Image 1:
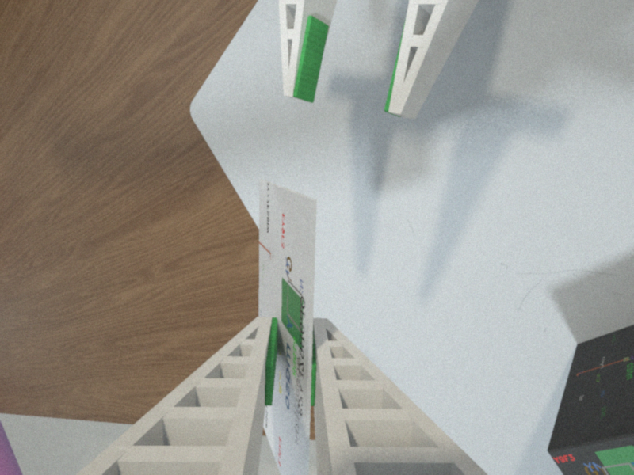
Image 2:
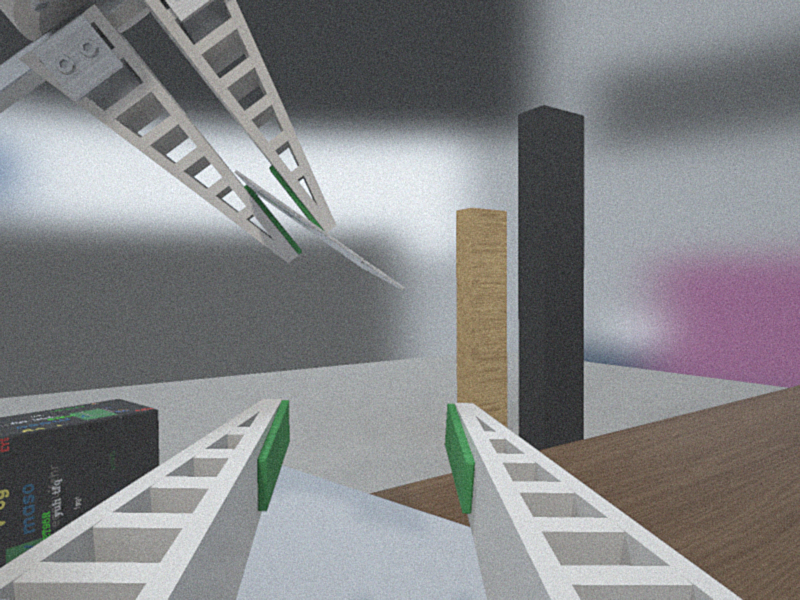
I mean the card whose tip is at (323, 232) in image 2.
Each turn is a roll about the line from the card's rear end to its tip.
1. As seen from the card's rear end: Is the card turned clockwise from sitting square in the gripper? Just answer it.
yes
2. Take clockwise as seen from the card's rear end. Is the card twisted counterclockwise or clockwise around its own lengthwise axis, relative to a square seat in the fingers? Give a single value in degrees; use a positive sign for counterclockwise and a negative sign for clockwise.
-17
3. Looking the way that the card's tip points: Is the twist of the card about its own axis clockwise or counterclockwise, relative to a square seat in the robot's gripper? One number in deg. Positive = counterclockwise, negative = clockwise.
-17
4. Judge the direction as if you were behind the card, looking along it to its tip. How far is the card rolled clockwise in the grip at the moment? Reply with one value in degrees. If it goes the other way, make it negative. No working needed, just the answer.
17
